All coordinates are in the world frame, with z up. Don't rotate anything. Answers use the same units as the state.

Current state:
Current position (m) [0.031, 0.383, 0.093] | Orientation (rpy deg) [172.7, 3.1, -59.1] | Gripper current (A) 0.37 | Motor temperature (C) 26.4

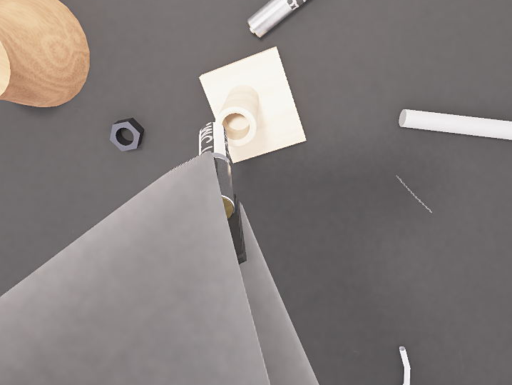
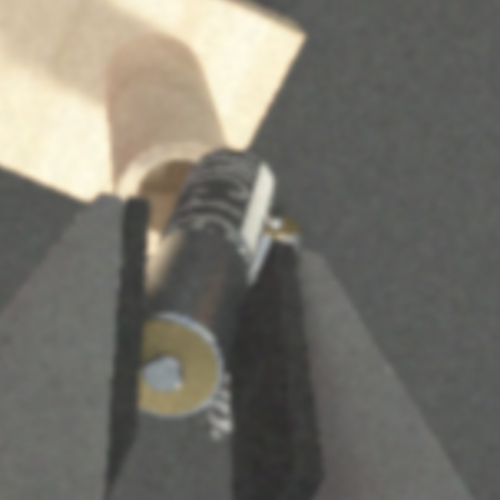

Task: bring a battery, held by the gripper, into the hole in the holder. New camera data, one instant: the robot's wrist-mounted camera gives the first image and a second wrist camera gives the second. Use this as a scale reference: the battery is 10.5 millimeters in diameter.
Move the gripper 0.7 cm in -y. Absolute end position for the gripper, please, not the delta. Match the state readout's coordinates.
[0.031, 0.376, 0.093]
